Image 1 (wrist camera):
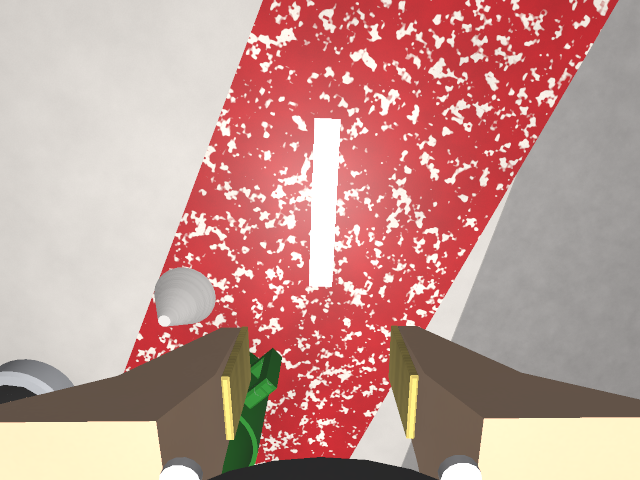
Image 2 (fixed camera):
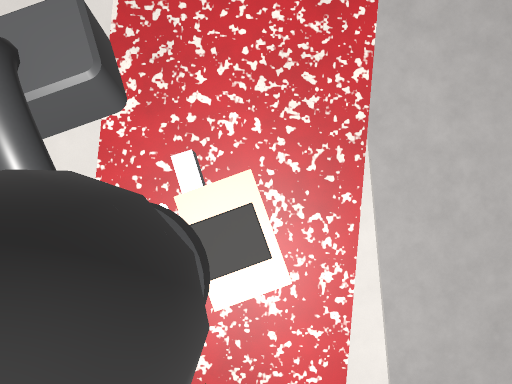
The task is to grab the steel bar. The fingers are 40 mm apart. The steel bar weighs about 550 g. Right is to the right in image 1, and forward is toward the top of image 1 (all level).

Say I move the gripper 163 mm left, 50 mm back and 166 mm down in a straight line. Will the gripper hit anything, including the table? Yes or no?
No
